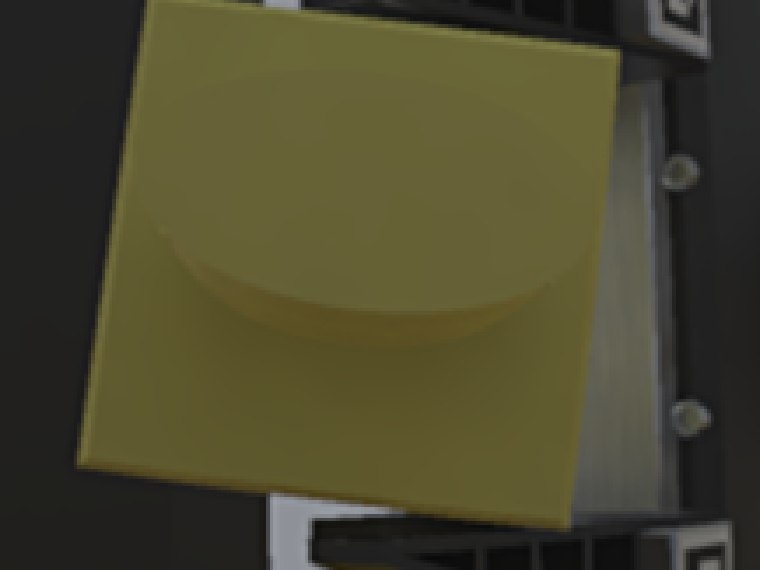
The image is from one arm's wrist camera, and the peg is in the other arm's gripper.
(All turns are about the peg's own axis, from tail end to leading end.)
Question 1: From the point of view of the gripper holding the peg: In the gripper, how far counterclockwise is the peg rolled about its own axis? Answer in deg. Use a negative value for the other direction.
+8

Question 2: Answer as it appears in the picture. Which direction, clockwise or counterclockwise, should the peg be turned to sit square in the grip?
counterclockwise
